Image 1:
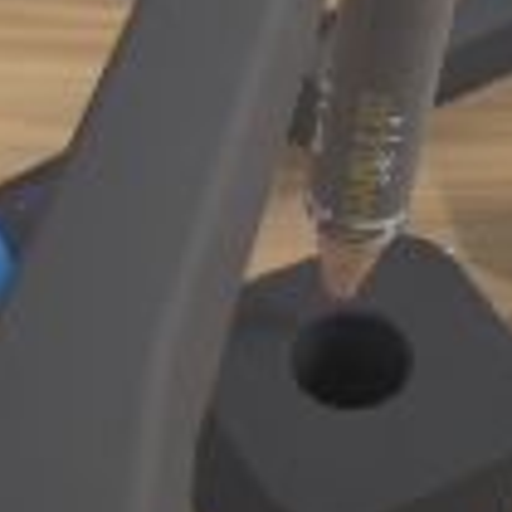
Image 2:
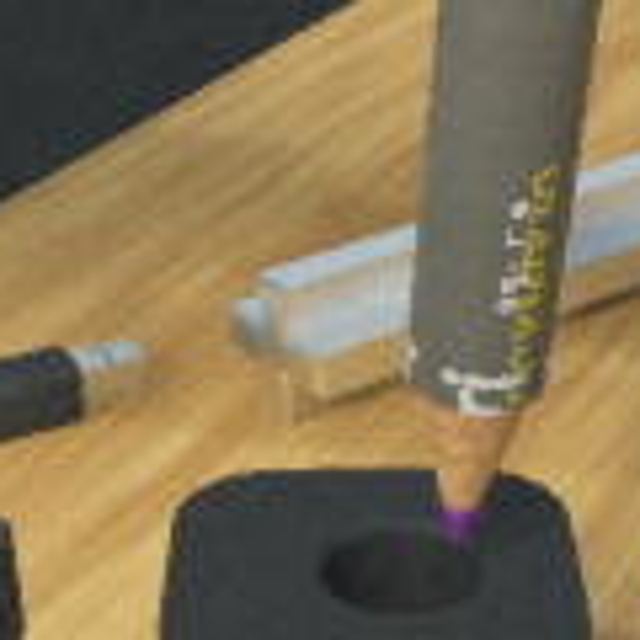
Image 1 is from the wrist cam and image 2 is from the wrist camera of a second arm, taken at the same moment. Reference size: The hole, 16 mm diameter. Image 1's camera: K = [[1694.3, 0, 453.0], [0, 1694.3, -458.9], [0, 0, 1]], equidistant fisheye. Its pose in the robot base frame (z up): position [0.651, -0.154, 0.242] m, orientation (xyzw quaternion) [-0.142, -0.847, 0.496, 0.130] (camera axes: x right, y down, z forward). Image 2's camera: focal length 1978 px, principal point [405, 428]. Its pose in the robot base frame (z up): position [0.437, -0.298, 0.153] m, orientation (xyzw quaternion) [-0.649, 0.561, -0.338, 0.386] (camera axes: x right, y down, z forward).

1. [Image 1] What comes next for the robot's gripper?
Tilt the held marker's rear end 5.2° to the left and 7.6° nearer to the camera, pivoting on its leading end. Shift the held marker 2.1 mm to the right and 5.0 mm nearer to the camera. Then slide it straight in.
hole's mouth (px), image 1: [348, 357]
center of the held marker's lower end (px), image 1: [335, 311]
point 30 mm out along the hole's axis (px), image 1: [357, 222]
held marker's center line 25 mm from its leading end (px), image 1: [361, 179]
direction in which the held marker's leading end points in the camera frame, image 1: [-0.17, 0.92, 0.35]
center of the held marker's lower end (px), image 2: [457, 536]
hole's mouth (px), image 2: [401, 565]
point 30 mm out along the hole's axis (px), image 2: [403, 287]
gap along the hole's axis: 3.7 mm
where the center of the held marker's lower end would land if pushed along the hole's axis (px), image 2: [456, 569]
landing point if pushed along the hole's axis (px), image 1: [334, 326]
